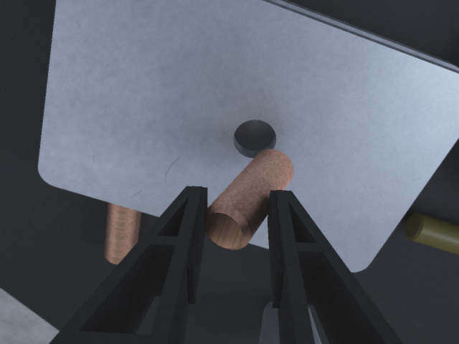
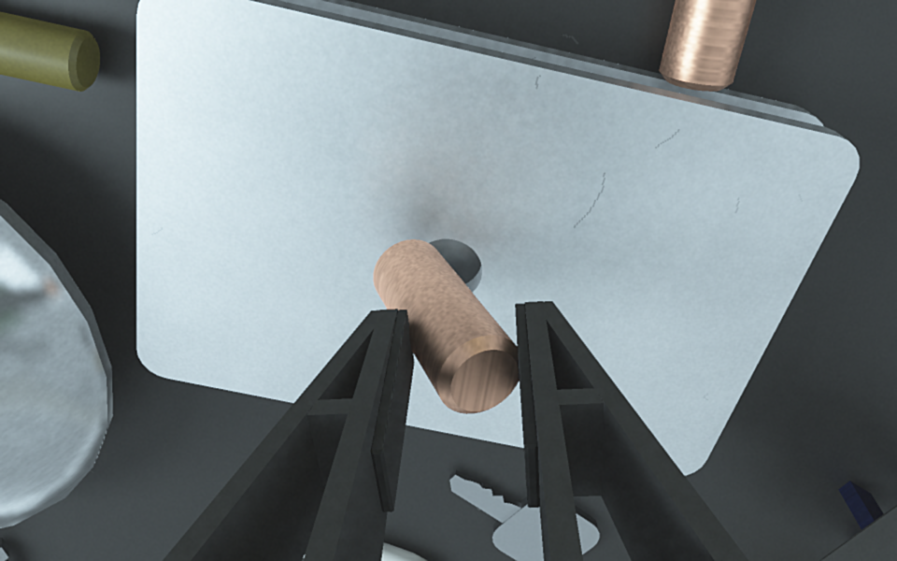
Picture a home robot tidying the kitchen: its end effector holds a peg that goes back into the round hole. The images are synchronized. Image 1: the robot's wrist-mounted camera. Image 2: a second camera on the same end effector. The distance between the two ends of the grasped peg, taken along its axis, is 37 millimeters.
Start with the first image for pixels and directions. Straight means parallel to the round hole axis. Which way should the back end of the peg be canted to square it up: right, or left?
It should be canted right.

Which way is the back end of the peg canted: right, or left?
It's canted left.

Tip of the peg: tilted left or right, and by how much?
Right by 22.9°

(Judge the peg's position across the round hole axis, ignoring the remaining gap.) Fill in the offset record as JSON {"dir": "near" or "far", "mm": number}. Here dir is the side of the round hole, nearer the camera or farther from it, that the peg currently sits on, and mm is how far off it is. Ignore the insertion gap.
{"dir": "far", "mm": 6.0}

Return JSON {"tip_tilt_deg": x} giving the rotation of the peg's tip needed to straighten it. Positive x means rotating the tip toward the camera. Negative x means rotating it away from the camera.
{"tip_tilt_deg": 3.9}

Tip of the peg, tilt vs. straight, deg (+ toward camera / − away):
-3.9°

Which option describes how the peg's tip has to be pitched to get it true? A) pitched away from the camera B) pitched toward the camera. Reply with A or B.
B

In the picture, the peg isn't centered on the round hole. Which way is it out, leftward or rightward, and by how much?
Rightward, 6.1 mm

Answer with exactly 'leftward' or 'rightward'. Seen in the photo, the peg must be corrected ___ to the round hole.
leftward

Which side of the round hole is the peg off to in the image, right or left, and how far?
Right, 6.1 mm
